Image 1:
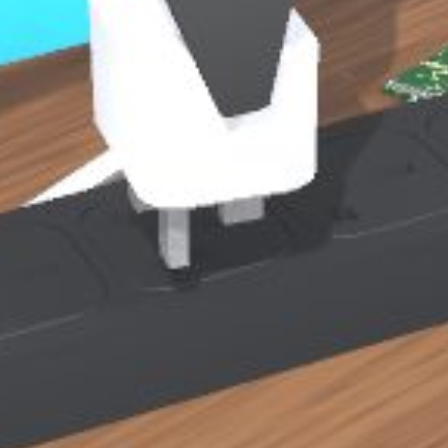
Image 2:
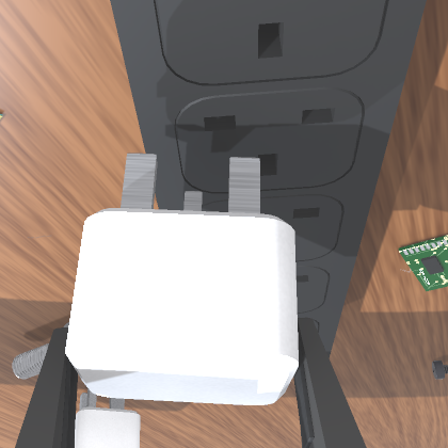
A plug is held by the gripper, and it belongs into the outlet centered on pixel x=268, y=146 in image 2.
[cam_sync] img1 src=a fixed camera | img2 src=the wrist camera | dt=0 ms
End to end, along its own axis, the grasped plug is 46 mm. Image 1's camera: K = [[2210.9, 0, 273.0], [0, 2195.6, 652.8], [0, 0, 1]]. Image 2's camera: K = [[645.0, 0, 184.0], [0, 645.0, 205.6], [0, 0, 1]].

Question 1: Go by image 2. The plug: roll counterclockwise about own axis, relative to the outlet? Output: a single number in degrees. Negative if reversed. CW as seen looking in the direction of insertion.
-4

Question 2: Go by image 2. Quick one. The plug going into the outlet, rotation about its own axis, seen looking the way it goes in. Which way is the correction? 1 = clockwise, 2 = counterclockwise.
2

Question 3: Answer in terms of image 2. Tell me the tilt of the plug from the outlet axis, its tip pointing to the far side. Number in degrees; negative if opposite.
-4

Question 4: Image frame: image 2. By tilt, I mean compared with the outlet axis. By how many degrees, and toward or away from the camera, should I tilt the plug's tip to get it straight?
4 degrees, away from the camera.

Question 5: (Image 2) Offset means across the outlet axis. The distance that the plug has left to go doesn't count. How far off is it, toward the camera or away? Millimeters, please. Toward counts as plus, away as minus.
+1.9 mm

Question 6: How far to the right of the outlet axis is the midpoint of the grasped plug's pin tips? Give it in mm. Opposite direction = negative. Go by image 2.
-17.9

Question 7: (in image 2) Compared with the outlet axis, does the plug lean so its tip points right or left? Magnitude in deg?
5° right

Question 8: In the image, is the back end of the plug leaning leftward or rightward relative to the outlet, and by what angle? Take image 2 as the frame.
Leftward, 5°
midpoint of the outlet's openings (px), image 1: [185, 230]
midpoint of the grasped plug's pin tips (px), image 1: [204, 224]
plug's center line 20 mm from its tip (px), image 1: [202, 134]
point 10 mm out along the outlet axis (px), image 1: [179, 186]
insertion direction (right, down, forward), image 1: [0.08, 0.77, 0.63]
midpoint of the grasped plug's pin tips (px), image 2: [193, 182]
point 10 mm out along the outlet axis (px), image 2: [271, 180]
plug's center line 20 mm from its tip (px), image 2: [188, 262]
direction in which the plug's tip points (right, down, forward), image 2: [0.06, -0.87, 0.49]
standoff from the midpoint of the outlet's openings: 10.2 mm
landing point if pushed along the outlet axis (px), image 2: [192, 146]
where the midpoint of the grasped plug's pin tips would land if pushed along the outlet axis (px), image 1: [209, 269]
